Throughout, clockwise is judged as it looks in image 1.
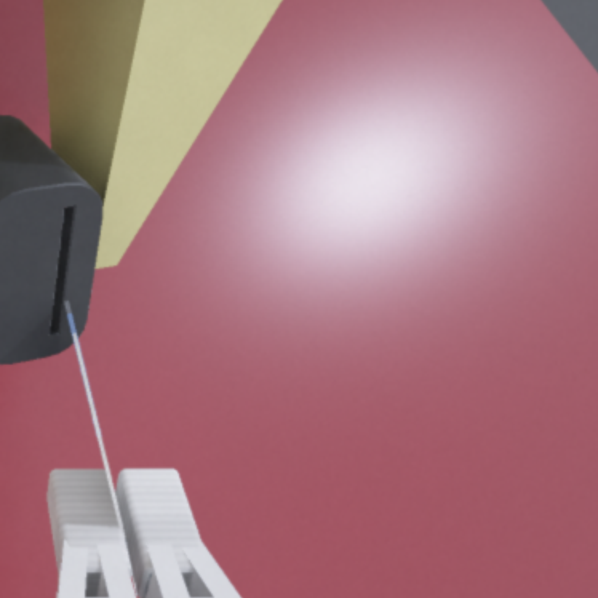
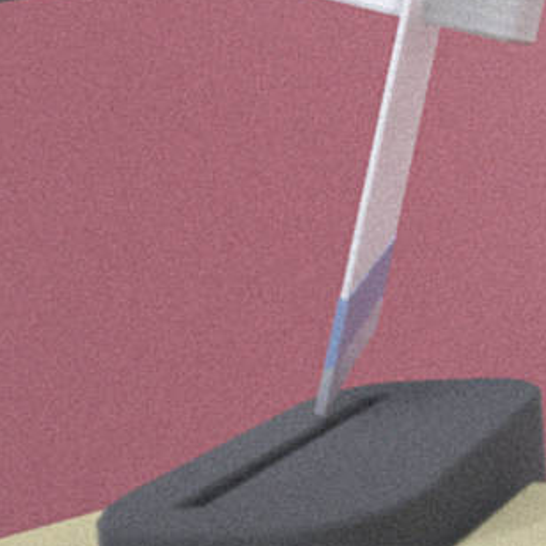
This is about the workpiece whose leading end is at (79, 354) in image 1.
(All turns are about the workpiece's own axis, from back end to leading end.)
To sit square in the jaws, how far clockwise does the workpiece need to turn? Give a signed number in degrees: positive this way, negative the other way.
17

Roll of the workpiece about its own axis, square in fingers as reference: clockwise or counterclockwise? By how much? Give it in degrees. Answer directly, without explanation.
Counterclockwise, 17°
